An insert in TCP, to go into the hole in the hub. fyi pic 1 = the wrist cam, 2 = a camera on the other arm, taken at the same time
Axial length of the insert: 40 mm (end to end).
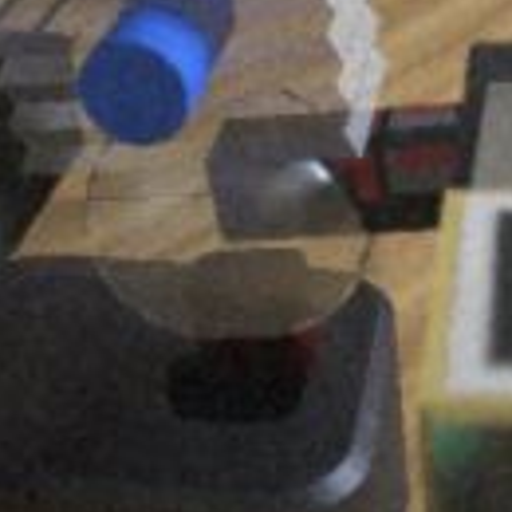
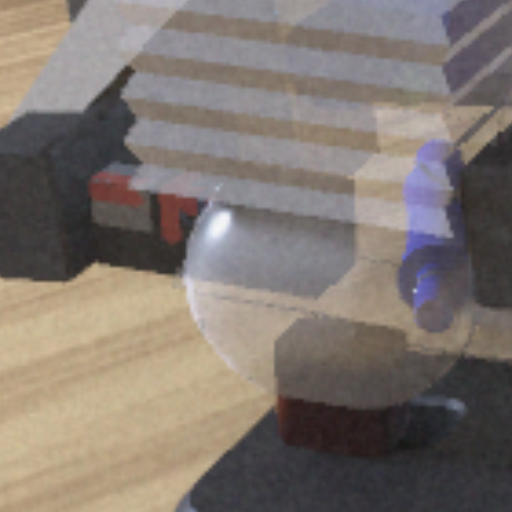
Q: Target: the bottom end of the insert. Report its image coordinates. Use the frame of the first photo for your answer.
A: [265, 353]
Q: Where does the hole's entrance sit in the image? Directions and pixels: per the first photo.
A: [233, 385]
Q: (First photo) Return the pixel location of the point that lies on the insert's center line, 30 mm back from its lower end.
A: [191, 40]
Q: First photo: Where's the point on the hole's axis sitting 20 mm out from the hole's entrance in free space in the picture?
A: [203, 184]
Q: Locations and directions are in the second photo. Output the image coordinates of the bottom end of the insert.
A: [344, 433]
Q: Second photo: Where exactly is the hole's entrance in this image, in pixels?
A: [388, 420]
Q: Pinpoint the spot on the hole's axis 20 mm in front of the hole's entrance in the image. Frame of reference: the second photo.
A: [359, 199]
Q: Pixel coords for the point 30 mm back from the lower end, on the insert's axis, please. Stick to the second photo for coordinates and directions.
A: [331, 93]
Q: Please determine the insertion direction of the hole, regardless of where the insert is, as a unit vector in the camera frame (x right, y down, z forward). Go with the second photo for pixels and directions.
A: [0.05, 0.92, 0.39]
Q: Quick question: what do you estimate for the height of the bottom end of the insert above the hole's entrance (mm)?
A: 1 mm
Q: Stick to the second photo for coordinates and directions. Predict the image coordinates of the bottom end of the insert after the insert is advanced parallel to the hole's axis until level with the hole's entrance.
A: [345, 440]
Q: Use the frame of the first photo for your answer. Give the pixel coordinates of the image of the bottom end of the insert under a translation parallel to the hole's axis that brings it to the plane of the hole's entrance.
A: [265, 359]
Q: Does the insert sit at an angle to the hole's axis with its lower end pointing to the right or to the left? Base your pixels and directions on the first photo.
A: Right
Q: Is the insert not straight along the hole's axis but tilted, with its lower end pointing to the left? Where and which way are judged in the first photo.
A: No
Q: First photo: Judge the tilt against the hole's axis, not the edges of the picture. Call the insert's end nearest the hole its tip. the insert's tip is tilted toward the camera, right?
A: yes
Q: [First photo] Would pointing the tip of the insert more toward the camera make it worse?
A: Yes
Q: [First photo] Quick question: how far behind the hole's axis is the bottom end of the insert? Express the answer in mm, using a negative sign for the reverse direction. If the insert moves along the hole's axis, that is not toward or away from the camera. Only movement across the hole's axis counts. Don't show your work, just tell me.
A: 3
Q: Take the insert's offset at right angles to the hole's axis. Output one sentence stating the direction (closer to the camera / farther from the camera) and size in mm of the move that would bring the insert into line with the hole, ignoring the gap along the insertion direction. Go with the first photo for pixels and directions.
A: Move it 3 mm closer to the camera.
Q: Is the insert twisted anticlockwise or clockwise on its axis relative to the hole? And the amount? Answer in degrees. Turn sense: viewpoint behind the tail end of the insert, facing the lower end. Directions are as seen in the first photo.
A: 0°
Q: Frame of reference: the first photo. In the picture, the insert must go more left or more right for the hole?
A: More left
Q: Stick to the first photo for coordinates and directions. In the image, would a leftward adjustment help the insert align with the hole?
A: Yes
